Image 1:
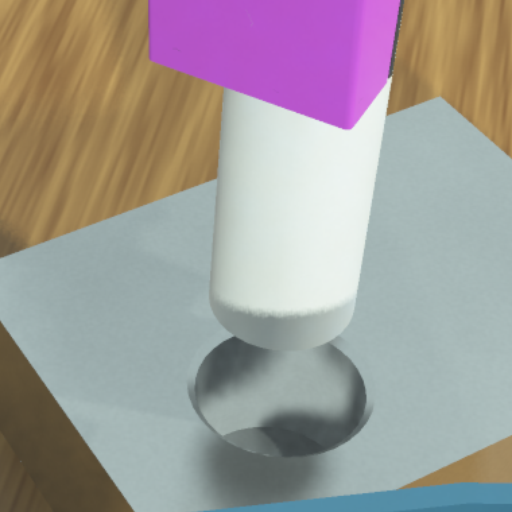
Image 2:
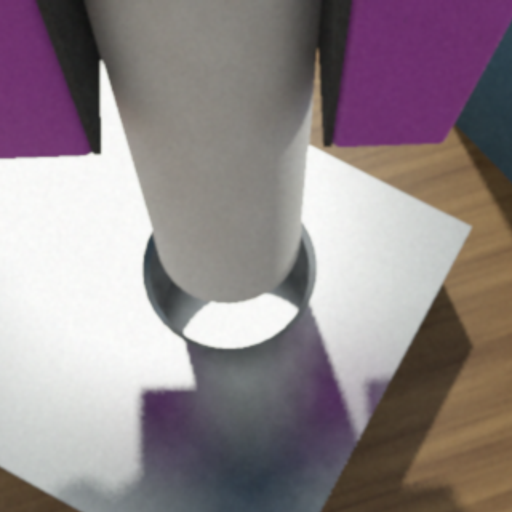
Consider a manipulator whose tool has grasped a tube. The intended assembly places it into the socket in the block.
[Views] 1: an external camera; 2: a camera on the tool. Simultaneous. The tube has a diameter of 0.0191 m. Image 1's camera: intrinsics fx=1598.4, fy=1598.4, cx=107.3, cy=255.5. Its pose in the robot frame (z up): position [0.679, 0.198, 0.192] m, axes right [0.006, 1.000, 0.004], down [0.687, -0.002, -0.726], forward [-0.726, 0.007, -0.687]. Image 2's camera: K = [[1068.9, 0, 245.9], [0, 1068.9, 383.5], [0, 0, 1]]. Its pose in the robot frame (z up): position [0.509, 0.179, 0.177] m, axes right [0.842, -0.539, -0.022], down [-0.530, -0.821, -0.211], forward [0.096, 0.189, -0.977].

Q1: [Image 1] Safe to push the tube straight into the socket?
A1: Yes. It's lined up and straight, so guide it straight in.

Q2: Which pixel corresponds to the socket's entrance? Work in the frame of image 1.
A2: (280, 384)

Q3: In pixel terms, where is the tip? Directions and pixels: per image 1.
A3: (281, 297)

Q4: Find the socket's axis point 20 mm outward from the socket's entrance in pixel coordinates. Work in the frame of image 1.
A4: (293, 281)

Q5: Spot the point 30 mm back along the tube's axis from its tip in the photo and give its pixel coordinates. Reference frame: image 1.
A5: (302, 118)

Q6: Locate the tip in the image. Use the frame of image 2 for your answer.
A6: (228, 235)

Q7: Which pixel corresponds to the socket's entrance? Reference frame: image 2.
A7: (229, 267)

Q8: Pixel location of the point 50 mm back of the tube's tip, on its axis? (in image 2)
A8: (208, 30)

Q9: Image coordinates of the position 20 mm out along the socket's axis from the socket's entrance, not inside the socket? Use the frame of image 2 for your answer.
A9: (223, 218)

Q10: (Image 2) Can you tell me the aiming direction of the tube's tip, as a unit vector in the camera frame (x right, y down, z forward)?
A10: [0.02, 0.22, 0.98]

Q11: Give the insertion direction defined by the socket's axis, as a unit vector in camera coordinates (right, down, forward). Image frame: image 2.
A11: [0.02, 0.21, 0.98]

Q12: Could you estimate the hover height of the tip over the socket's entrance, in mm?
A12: 16.8 mm

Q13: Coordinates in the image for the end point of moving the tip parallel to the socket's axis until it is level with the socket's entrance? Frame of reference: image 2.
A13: (232, 274)

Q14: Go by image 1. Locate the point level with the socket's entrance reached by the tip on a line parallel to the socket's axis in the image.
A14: (271, 383)
